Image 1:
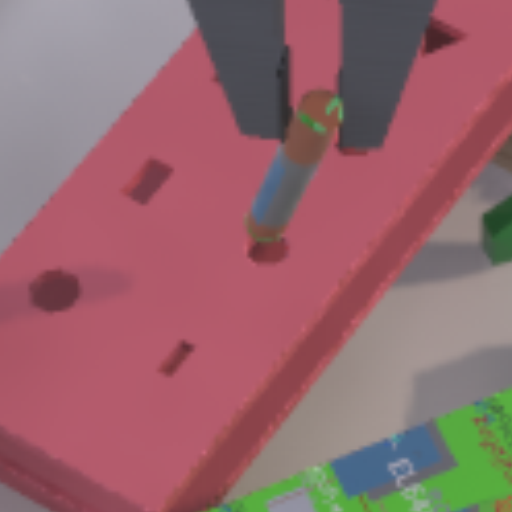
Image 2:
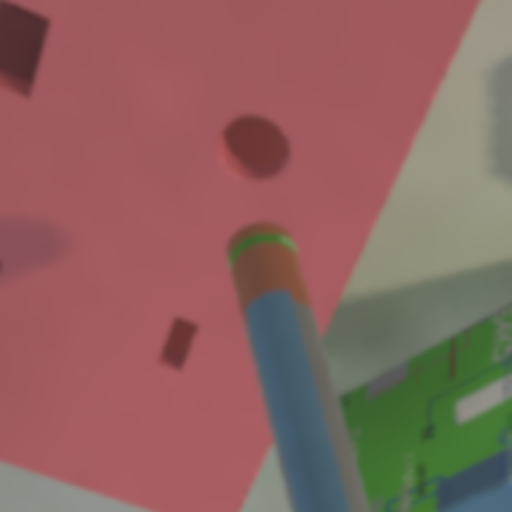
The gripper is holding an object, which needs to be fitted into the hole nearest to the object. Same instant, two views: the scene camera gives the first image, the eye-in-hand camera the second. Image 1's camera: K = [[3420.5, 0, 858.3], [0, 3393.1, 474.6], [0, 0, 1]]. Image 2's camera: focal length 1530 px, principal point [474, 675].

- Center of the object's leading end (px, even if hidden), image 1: [264, 225]
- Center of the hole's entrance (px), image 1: [267, 246]
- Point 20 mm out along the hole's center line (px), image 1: [257, 190]
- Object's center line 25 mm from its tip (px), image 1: [282, 188]
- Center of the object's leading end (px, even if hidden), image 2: [258, 244]
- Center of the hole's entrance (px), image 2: [254, 150]
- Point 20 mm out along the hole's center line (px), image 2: [235, 242]
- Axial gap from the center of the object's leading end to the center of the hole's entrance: 14.0 mm
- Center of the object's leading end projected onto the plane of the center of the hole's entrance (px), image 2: [270, 180]
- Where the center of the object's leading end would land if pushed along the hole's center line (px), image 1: [271, 263]

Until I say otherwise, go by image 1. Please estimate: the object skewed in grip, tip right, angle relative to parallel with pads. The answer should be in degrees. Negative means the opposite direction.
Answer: -15

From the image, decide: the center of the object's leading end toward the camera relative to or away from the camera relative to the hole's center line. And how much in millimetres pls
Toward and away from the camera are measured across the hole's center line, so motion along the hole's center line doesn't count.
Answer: Toward, 4.1 mm

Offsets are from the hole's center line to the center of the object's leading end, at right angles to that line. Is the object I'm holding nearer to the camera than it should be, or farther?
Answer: It's nearer than it should be.

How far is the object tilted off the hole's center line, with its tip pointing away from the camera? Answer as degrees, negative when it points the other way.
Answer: 18

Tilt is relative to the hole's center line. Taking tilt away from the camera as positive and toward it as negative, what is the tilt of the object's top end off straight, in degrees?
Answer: -18°

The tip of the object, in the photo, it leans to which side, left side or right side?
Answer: left

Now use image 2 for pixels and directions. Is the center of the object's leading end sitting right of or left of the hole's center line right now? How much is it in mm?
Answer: Right, 2.4 mm

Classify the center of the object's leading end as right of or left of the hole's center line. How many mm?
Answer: Right, 2.4 mm

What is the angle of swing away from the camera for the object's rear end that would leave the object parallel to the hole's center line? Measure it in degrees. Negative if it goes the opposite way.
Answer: -10

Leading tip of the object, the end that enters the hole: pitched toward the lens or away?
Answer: Toward the lens
